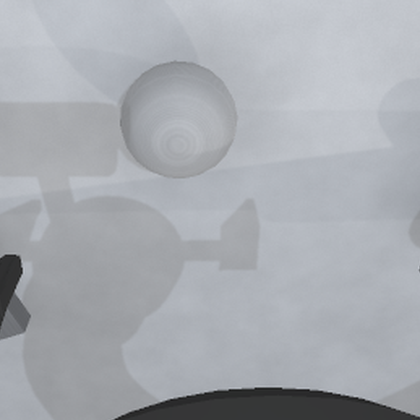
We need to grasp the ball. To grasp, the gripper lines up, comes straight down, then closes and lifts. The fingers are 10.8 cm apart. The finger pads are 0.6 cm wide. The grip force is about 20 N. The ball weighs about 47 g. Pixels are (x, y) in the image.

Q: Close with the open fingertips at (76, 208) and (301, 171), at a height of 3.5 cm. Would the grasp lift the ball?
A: No.
